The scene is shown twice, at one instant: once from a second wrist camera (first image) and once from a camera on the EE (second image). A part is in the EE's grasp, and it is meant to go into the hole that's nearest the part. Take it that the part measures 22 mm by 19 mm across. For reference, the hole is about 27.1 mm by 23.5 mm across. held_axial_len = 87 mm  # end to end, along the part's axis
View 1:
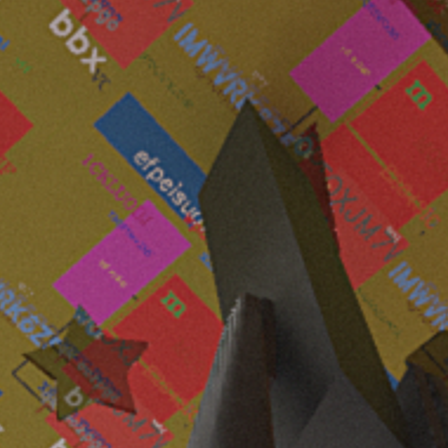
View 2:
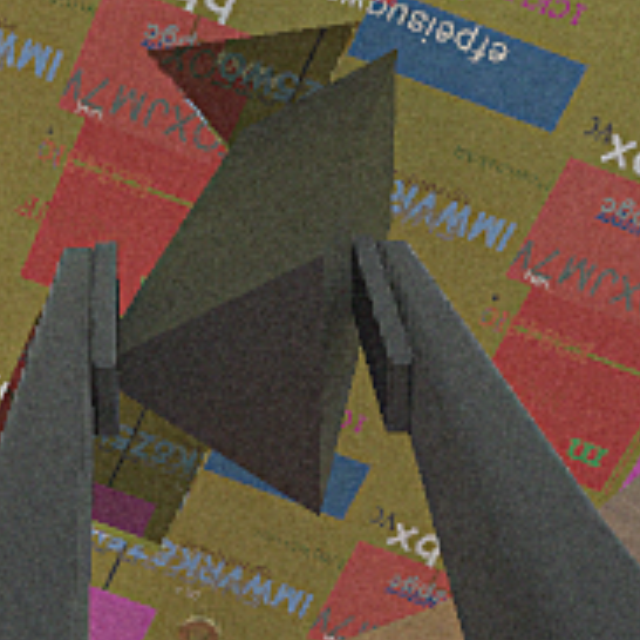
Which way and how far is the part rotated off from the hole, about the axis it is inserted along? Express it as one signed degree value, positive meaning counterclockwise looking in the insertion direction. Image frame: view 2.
+23°
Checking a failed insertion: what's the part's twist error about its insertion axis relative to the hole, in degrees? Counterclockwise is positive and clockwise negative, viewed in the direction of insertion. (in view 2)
23°
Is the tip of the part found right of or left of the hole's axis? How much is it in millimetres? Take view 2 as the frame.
Right, 9.1 mm
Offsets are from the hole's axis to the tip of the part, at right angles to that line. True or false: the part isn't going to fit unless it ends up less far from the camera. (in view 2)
True
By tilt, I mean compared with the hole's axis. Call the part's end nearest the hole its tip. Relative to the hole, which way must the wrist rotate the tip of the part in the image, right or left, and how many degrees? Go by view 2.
Left, 9 degrees
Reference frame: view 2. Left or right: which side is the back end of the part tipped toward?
Left
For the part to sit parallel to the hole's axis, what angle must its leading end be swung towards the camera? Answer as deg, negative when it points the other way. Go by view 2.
11
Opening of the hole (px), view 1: [289, 196]
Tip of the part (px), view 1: [251, 158]
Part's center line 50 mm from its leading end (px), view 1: [294, 296]
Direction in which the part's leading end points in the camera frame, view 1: [-0.07, -0.51, 0.85]
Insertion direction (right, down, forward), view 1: [0.05, -0.32, 0.95]
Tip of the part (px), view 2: [342, 133]
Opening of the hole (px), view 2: [259, 94]
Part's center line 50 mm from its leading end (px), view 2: [295, 248]
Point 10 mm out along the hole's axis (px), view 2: [263, 123]
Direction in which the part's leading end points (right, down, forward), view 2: [0.29, -0.24, 0.93]
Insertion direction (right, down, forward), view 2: [0.09, -0.39, 0.92]
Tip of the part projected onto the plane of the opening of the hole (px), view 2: [340, 125]
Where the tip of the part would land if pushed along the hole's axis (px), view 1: [250, 155]
